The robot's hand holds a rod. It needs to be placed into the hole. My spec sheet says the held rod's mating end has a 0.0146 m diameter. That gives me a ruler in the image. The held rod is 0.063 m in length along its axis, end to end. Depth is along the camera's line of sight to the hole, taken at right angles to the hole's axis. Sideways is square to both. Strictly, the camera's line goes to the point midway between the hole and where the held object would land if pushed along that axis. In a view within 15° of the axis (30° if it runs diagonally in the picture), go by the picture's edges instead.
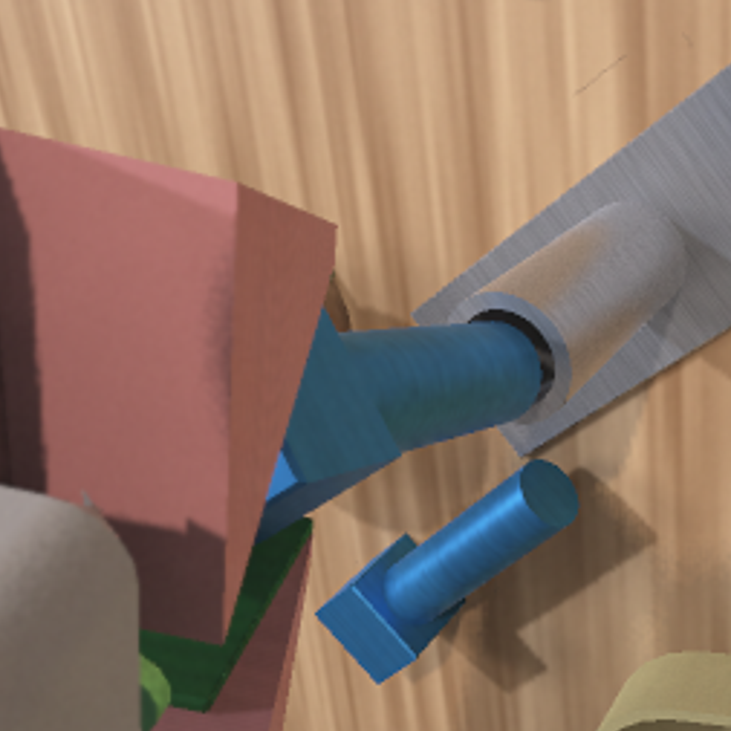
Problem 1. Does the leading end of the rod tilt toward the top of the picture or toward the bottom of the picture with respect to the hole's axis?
down

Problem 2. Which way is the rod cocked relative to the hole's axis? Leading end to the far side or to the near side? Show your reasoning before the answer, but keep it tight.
Leading end at [493, 373]
30 mm back along its center line: [375, 393]
If it were straight, that would be at [364, 478]
The difference has a component of 51.3 px to the near side
At about 6.32 px/mm, that's 51.3 / 6.32 = 8.1 mm
Its back end leans asin(8.1 / 30) = 16° that way, so its leading end points to the far side
Answer: far side

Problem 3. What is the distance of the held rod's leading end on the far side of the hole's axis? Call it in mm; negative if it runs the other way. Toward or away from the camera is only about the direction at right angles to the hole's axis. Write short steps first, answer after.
Leading end at [493, 373], hole at [506, 359]
Gap along the axis ≈ 2.7 mm
Pushed straight in, it lands at [502, 365]
Its miss has a component of 6.3 px to the far side
Scale that way ≈ 5.57 px/mm
Offset = 6.3 / 5.57 = 1.1 mm
Answer: 1.1

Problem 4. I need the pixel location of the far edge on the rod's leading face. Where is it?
[454, 400]

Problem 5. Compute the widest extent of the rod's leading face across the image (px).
103

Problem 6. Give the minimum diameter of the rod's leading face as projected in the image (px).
94

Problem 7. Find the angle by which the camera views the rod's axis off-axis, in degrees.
26

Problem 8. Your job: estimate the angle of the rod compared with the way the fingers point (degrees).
29

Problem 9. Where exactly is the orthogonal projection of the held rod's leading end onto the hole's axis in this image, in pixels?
[496, 367]
